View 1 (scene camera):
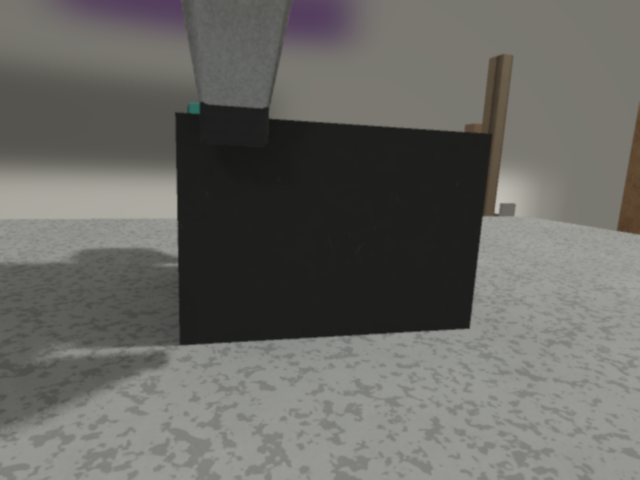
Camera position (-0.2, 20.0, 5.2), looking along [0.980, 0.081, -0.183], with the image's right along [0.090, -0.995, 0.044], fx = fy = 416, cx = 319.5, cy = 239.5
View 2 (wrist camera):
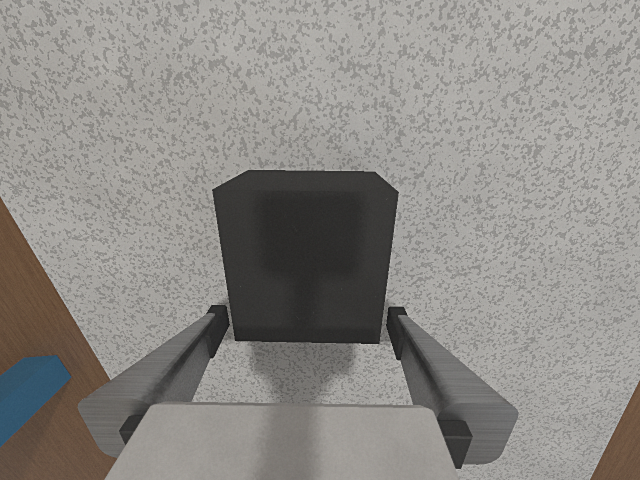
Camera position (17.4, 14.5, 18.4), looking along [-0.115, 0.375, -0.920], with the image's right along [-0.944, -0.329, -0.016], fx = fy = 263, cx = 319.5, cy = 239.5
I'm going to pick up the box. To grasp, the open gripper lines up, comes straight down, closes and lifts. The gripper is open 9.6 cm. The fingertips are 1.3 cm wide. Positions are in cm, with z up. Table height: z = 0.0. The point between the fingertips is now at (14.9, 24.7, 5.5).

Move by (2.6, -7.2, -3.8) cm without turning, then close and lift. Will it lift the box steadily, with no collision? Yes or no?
Yes
